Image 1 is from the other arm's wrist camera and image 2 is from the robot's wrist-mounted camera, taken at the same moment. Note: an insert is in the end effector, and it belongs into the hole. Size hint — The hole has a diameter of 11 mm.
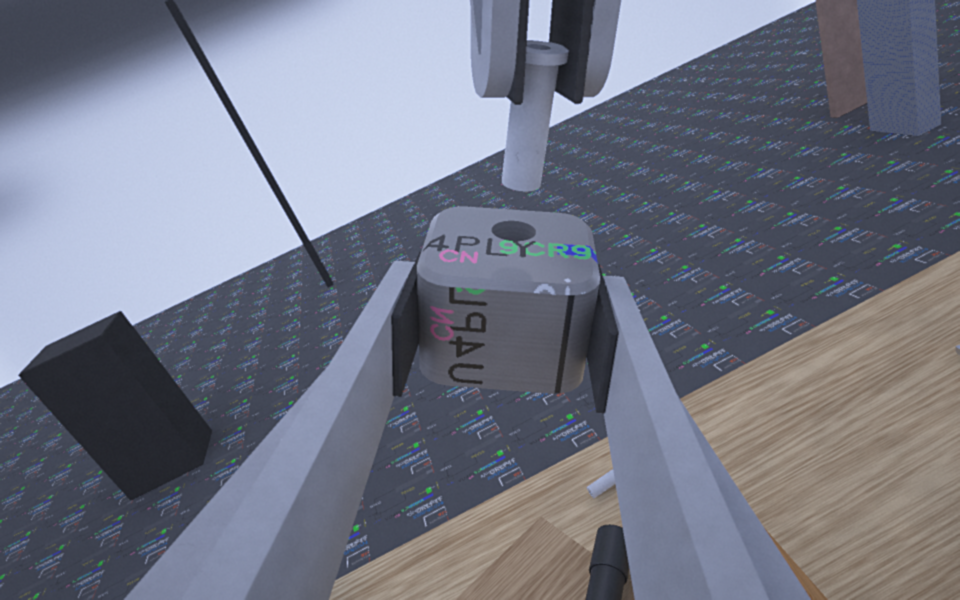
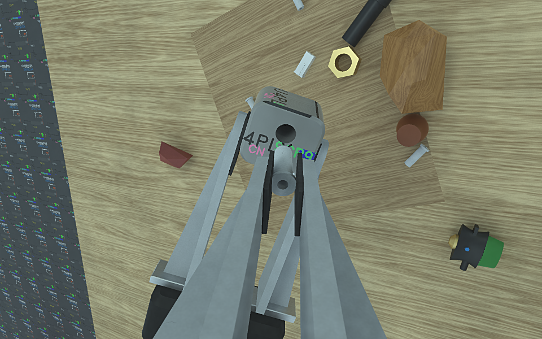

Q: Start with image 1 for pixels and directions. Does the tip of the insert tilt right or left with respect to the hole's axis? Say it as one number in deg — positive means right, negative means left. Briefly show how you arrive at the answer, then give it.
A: Tip at (521, 183)
20 mm back along its center line: (532, 92)
If it were straight, that would be at (528, 91)
The difference has a component of 4.5 px right
At about 4.88 px/mm, that's 4.5 / 4.88 = 0.9 mm
Its tail end leans asin(0.9 / 20) = 3° that way, so its tip points left
Answer: -3

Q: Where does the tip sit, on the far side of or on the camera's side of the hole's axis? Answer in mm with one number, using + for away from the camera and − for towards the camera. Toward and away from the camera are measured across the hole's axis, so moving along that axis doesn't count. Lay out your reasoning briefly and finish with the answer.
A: Image 1: tip at (521, 183), hole at (513, 230)
Image 2: tip at (283, 153), hole at (285, 133)
Let g be the gap along the axis, d the offset away from image 1's camera, and s the offset to the right in image 1
s ≈ 0.8 mm
In image 1 it looks 10.7 mm out along the axis: 0.89 g + 0.45 d = 10.7
In image 2 it looks 9.7 mm out along the axis: 0.39 g - 0.89 d + 0.23 s = 9.7
Solving: g = 14.3 mm, d = -4.4 mm
Answer: -4.4

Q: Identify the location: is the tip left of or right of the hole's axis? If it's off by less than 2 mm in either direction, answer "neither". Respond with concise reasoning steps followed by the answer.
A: Tip at (521, 183), hole at (513, 230)
Gap along the axis ≈ 14.2 mm
Pushed straight in, it lands at (516, 239)
Its miss has a component of 3.5 px right
Scale that way ≈ 4.17 px/mm
Offset = 3.5 / 4.17 = 0.8 mm
Answer: neither
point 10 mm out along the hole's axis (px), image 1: (516, 192)
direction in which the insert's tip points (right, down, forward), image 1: [-0.08, 0.82, 0.57]
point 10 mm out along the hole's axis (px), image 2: (284, 141)
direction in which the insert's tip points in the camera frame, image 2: [0.04, -0.51, 0.86]
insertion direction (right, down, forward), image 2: [0.08, -0.48, 0.87]
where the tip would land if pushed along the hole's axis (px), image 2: (284, 141)
